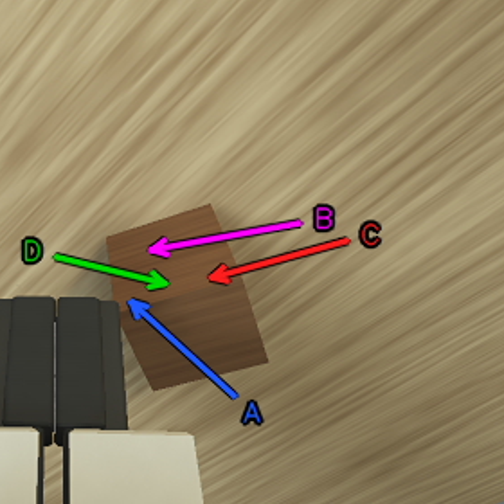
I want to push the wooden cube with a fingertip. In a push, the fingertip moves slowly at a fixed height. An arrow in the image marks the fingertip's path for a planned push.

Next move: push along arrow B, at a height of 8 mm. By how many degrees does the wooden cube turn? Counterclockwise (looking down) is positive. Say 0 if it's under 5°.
48
